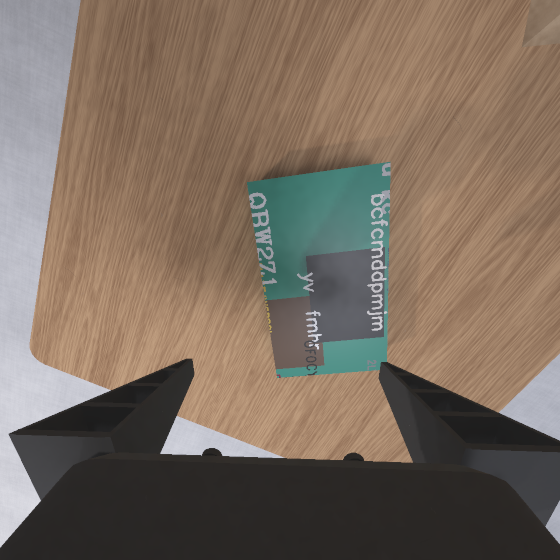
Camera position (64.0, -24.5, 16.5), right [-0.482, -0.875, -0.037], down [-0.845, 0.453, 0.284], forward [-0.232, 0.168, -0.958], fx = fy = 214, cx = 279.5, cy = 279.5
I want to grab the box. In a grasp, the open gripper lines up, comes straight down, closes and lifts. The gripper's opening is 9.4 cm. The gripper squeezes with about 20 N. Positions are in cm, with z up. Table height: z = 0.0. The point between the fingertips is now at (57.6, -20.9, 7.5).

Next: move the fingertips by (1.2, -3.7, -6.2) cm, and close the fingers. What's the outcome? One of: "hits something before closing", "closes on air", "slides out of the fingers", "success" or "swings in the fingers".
success
